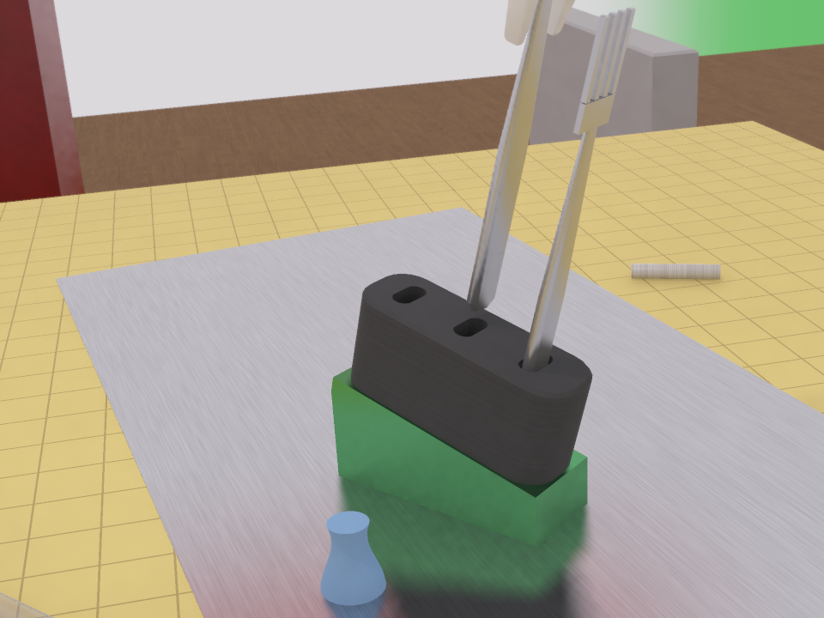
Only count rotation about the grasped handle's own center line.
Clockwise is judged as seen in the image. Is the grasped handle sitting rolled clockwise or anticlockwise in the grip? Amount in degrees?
clockwise, 8°

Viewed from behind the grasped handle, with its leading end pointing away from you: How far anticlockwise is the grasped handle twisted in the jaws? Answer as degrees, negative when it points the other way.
-8

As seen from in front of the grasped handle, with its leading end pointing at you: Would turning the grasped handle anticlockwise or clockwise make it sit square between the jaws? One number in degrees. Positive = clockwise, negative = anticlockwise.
+8
